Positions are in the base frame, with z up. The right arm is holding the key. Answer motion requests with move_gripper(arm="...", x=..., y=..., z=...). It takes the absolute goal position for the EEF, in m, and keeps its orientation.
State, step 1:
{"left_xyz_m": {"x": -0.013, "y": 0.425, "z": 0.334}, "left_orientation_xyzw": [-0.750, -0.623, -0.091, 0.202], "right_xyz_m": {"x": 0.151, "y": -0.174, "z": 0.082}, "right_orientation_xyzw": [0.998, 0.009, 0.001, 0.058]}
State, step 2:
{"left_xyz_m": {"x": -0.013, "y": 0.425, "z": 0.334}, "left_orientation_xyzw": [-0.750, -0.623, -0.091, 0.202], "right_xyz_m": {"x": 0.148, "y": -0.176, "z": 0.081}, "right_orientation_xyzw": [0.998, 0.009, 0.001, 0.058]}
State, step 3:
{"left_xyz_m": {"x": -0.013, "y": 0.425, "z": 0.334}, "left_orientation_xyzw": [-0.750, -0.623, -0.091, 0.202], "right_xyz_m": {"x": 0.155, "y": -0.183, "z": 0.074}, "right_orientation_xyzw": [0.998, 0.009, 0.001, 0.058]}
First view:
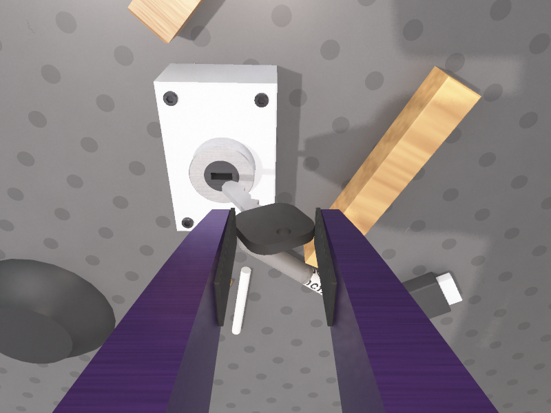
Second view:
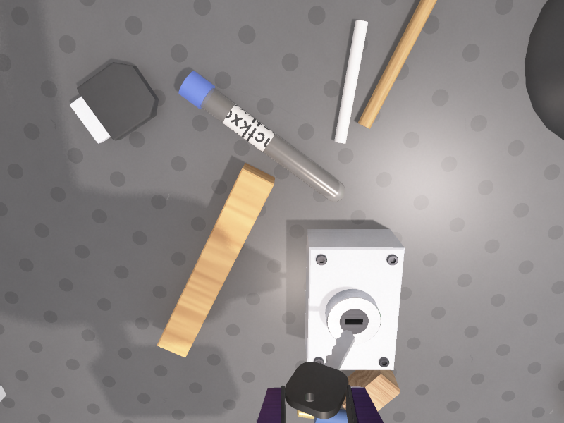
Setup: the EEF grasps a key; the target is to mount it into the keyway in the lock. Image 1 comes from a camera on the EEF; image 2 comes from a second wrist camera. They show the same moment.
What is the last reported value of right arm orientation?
[0.998, 0.009, 0.001, 0.058]
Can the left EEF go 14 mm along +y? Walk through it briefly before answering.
Now at {"x": -0.013, "y": 0.425, "z": 0.334}
Move by {"x": 0.000, "y": 0.014, "z": 0.000}
x: -0.013 + 0.000 = -0.013
y: 0.425 + 0.014 = 0.439
z: 0.334 + 0.000 = 0.334
Answer: move_gripper(arm="left", x=-0.013, y=0.439, z=0.334)
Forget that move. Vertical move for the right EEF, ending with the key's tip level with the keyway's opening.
move_gripper(arm="right", x=0.155, y=-0.183, z=0.067)
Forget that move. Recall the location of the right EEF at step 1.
{"x": 0.151, "y": -0.174, "z": 0.082}
